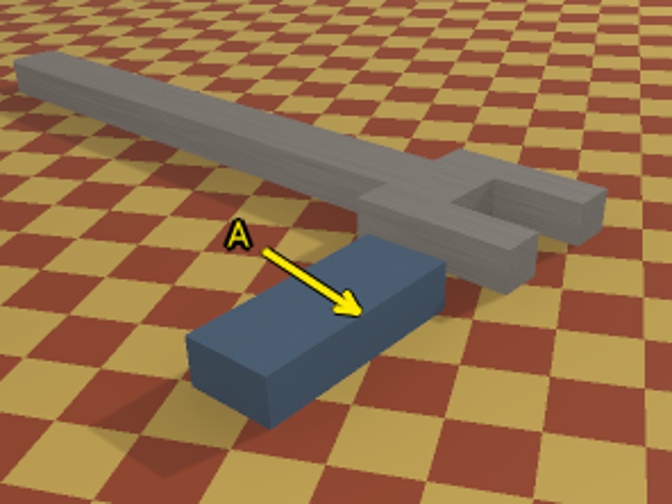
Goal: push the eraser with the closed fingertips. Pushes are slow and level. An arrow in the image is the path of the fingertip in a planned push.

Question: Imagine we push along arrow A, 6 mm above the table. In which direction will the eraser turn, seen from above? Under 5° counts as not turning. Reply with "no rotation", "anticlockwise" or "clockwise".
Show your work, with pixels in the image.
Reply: The push goes from (266, 251) to (356, 311).
In the image, it goes mostly right.
The center of mass is at (324, 321).
The push's line passes above the center of mass.
Pushing right, above the center of mass, turns it clockwise.
Answer: clockwise
